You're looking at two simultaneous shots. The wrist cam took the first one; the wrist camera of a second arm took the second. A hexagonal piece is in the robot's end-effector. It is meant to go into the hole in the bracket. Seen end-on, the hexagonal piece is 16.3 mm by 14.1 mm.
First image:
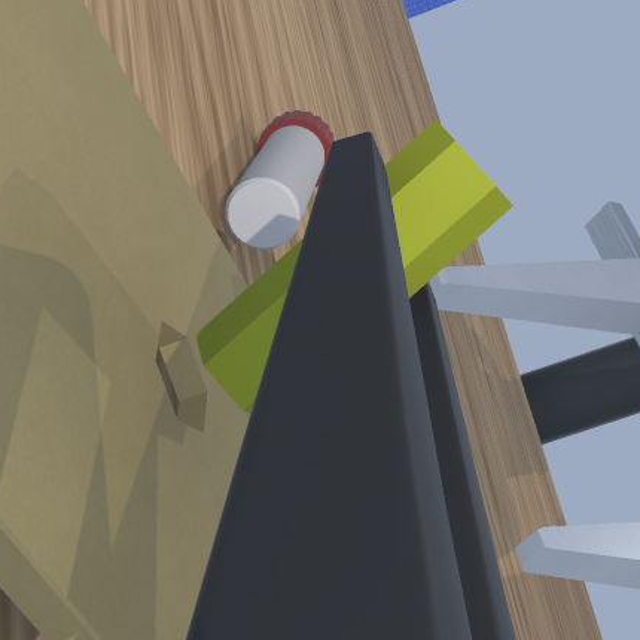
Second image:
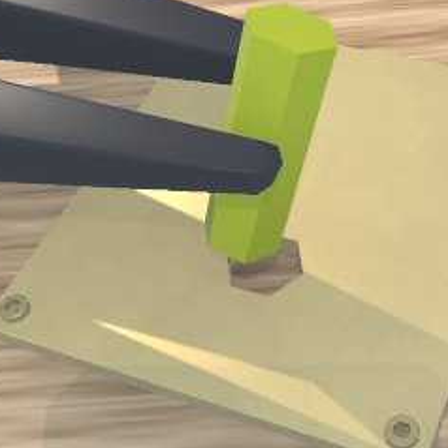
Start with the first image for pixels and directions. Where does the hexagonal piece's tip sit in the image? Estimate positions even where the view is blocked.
(233, 377)

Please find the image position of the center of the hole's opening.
(182, 376)

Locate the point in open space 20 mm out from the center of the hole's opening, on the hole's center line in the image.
(309, 331)

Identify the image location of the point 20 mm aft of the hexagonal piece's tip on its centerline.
(337, 284)

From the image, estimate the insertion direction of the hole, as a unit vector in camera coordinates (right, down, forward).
[-0.93, 0.35, 0.12]

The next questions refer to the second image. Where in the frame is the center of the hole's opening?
(264, 263)

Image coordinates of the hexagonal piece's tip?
(241, 235)

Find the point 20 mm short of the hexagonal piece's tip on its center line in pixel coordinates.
(260, 155)

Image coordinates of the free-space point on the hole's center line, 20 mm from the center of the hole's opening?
(249, 199)

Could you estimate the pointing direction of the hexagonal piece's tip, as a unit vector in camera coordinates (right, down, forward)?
[-0.24, 0.68, 0.69]

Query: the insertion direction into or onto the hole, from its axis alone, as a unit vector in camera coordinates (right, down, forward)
[0.09, 0.56, 0.82]

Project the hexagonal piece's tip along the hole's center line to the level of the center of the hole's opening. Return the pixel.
(247, 259)

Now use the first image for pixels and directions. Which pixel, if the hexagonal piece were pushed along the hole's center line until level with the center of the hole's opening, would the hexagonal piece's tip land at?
(181, 395)

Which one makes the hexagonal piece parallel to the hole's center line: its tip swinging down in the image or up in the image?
Up

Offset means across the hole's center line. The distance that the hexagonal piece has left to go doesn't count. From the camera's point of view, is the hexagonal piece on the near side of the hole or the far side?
The near side.

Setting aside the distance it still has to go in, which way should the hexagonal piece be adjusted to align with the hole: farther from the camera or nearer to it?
Farther

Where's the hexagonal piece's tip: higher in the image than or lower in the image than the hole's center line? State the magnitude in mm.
2.5 mm lower

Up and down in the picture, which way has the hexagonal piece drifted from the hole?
Down

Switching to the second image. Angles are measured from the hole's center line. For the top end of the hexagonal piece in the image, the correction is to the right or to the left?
left

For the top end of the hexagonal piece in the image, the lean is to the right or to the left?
right

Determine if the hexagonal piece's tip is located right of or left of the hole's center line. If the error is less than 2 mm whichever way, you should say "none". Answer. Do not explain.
Left

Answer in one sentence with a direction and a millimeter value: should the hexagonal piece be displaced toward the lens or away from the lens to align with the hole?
It should be displaced 1.9 mm toward the lens.
